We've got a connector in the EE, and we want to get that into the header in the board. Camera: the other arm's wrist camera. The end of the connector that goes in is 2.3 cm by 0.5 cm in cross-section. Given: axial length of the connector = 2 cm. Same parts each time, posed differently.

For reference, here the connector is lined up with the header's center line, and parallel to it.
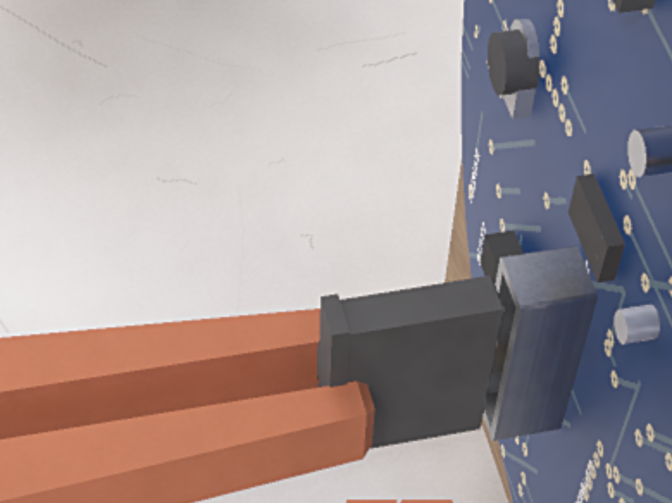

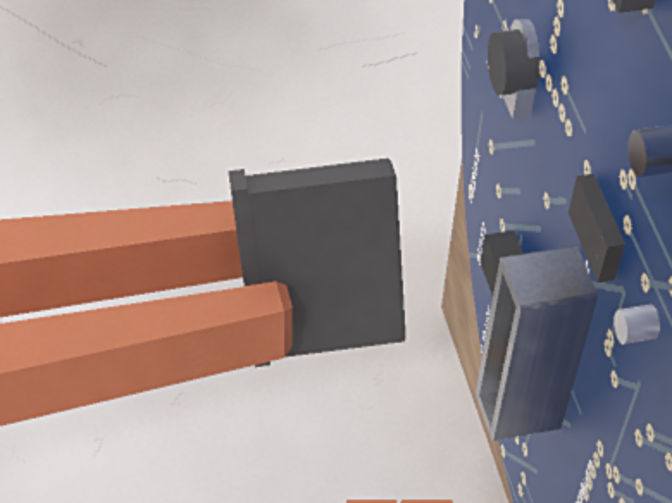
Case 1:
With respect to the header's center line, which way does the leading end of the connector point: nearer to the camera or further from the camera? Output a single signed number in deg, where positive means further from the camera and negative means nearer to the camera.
-6

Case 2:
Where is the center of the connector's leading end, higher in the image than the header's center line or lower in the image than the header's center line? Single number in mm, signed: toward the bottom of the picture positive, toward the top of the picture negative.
-14.0

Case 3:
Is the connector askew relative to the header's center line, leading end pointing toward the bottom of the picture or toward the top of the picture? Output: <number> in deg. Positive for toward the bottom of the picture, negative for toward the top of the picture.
2

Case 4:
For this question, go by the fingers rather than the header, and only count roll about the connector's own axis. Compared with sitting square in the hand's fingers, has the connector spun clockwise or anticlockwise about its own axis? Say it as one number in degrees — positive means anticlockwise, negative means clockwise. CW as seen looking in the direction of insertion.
21
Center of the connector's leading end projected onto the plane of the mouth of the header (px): [453, 243]
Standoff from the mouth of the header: 7.0 mm

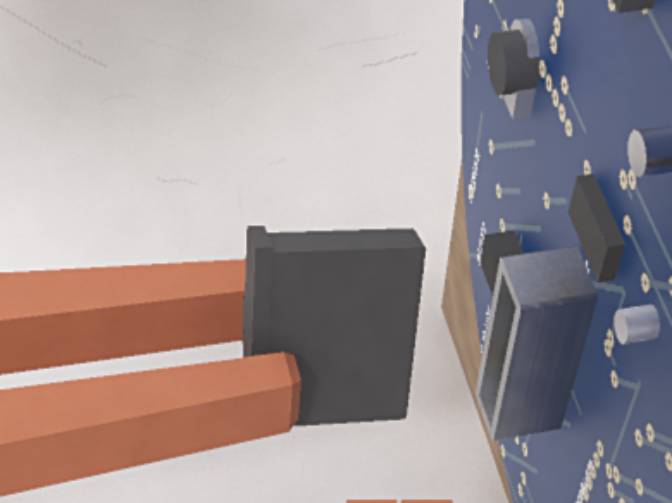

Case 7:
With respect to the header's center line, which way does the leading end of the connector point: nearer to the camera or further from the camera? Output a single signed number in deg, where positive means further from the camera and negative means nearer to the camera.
4

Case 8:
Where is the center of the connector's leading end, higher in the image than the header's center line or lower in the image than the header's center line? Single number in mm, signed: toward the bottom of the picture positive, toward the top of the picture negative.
-4.9

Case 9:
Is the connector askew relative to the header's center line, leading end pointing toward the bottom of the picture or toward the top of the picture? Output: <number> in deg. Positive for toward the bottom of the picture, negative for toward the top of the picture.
6

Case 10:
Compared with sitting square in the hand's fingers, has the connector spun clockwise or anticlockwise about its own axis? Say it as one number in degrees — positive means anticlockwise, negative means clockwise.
21
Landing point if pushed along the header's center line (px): [483, 314]
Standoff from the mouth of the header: 8.9 mm

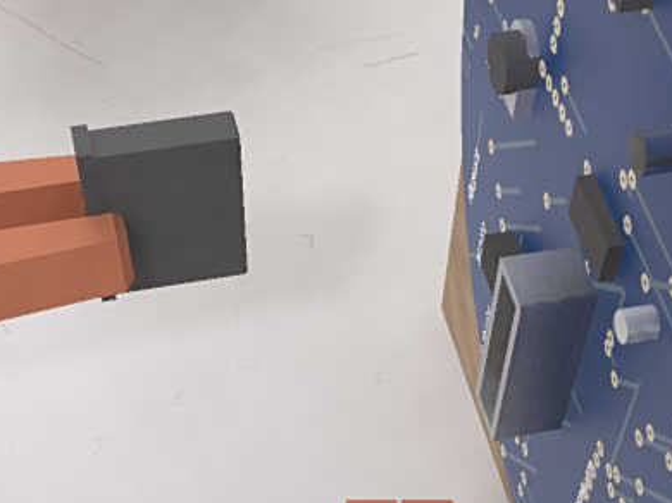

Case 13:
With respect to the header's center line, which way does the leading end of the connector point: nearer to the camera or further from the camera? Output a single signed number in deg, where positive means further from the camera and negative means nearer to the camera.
0

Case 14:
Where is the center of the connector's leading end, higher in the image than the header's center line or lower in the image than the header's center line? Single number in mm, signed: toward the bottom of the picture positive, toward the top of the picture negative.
-23.7

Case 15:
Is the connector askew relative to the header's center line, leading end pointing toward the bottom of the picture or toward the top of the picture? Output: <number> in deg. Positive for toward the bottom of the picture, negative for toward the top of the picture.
0

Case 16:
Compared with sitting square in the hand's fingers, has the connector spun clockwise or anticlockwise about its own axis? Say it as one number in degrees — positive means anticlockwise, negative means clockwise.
0
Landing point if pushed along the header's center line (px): [425, 168]
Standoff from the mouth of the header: 24.4 mm

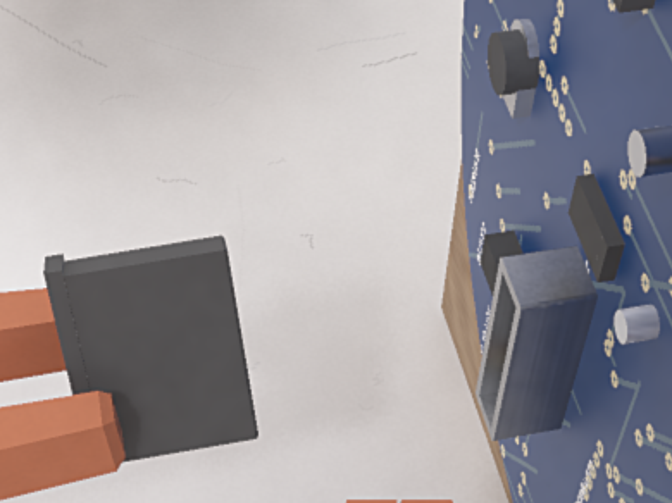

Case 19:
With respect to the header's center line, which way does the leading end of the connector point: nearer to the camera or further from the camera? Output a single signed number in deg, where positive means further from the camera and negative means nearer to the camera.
-4

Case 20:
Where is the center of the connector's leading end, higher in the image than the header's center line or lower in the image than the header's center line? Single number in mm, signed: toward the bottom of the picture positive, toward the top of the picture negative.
-6.5

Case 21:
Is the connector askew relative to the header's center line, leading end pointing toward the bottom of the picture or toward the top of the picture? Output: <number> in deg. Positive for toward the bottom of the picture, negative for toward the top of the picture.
0

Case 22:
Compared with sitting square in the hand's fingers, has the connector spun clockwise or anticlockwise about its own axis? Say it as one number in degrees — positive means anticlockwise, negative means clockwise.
29
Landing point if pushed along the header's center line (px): [492, 298]
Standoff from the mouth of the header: 29.5 mm

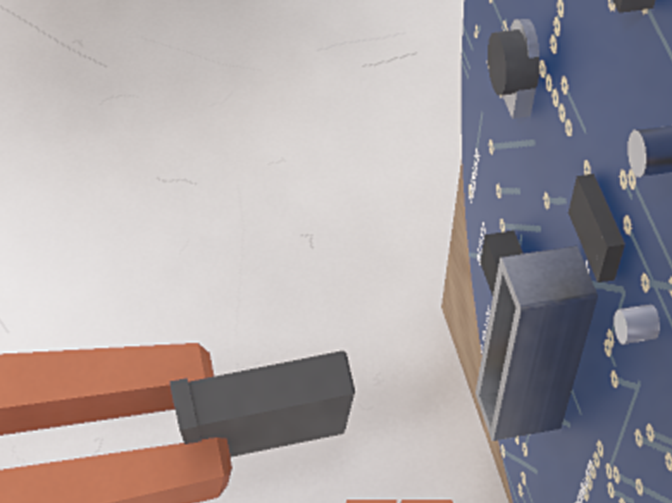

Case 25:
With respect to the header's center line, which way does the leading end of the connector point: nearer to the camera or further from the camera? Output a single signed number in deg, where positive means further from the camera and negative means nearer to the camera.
-4

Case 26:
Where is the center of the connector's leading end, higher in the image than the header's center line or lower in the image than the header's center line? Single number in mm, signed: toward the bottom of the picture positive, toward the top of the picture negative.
1.7

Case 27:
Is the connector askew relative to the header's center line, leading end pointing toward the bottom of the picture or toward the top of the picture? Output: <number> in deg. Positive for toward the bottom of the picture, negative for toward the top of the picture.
-2

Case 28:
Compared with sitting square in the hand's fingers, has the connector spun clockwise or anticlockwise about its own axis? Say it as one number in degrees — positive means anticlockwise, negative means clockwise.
-6
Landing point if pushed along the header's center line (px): [493, 369]
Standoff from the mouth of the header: 18.1 mm

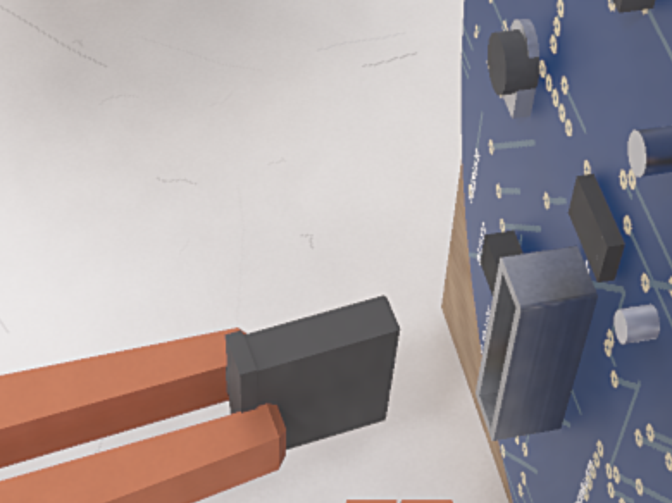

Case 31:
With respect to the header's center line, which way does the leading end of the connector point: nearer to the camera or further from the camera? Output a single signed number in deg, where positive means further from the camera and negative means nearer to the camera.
2

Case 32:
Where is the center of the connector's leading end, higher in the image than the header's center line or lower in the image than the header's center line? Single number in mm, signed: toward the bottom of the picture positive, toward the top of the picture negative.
-1.5

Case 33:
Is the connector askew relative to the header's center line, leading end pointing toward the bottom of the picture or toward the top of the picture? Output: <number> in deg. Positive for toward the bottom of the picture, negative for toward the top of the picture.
-6

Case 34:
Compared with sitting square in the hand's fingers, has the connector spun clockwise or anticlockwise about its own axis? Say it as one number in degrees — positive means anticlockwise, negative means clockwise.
0
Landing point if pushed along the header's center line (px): [472, 346]
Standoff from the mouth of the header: 11.1 mm

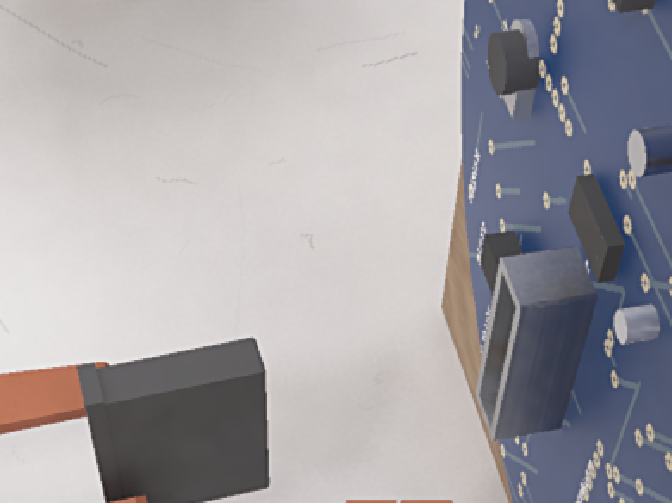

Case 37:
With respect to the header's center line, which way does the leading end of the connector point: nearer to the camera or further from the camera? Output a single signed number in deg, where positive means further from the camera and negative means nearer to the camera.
2

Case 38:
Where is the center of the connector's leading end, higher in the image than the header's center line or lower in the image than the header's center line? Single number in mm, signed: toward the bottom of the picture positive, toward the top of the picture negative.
2.5

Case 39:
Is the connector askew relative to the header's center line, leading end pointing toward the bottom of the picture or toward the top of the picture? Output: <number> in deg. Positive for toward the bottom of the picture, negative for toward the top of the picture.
-2

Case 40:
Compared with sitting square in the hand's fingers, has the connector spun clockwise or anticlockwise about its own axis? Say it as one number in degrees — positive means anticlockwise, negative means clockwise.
30
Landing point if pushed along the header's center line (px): [497, 375]
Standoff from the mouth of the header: 28.3 mm
